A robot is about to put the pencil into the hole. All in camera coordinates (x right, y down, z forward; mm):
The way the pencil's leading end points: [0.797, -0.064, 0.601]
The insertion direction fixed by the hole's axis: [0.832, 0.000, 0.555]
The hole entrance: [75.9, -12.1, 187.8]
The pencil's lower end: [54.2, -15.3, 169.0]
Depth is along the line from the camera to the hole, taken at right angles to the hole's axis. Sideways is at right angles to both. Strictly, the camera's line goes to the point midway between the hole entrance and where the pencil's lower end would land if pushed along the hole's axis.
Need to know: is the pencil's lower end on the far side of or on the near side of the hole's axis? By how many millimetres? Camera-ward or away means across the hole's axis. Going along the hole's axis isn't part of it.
3 mm to the near side
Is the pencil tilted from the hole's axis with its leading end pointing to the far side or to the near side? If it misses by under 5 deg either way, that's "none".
none
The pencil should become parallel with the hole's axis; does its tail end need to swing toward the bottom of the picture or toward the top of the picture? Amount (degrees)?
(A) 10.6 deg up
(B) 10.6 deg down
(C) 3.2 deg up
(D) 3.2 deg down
C
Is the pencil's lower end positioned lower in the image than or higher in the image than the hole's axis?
higher
